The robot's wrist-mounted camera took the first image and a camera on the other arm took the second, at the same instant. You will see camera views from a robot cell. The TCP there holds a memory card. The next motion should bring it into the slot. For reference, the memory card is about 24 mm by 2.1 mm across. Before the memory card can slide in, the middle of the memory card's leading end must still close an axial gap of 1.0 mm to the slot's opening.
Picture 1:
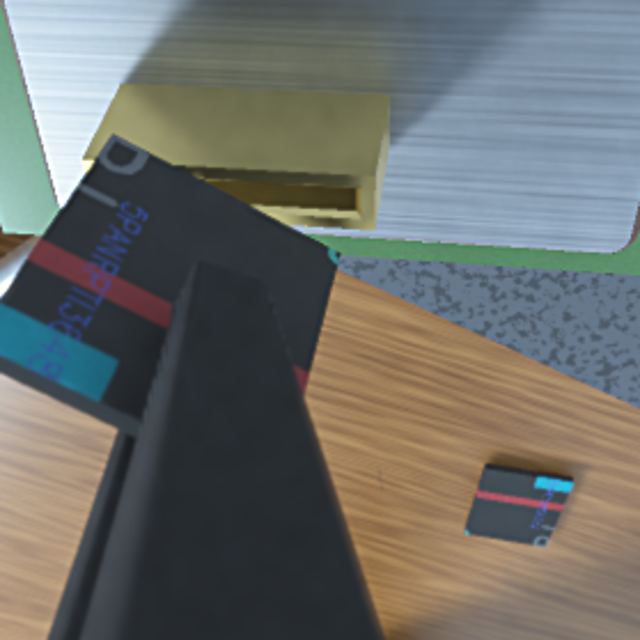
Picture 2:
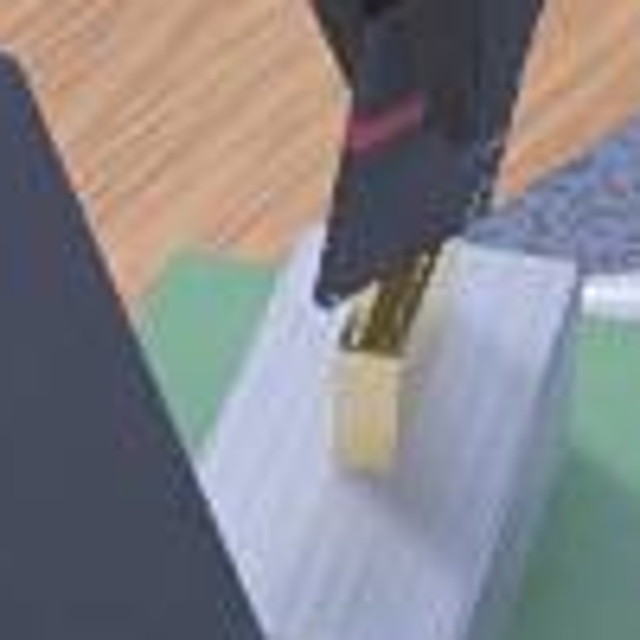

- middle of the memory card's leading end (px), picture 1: (225, 201)
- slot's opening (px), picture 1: (228, 195)
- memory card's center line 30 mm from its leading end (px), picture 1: (133, 405)
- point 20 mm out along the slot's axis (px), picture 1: (178, 341)
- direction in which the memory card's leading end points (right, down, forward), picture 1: [0.17, -0.64, 0.75]
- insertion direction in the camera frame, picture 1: [0.16, -0.74, 0.66]
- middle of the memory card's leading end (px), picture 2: (401, 260)
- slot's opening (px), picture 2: (401, 269)
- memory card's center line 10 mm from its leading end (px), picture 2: (419, 177)
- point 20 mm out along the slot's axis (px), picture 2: (409, 94)
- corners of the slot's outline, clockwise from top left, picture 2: (416, 197), (442, 201), (384, 345), (357, 341)
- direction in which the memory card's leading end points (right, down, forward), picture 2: [-0.08, 0.70, 0.71]
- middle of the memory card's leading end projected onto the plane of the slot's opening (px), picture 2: (401, 269)
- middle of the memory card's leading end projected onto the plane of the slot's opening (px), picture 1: (227, 195)
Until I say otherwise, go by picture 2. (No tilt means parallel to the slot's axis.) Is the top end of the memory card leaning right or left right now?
Right
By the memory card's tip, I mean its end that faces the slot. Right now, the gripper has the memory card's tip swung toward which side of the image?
Left
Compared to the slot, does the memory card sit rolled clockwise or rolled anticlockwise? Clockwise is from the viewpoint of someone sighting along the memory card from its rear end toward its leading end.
clockwise
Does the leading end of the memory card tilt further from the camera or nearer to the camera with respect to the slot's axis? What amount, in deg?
further, 1.3 degrees
